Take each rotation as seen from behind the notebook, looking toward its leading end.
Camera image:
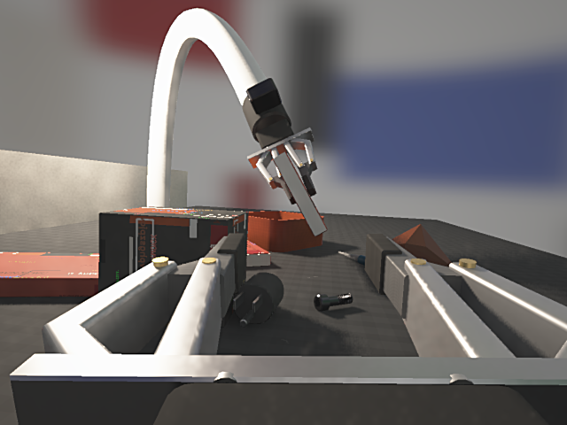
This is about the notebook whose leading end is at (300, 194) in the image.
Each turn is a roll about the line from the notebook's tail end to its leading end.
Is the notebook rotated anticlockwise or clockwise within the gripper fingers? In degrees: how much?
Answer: 4 deg clockwise

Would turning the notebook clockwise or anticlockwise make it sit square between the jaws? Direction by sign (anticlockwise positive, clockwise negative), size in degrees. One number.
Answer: 4
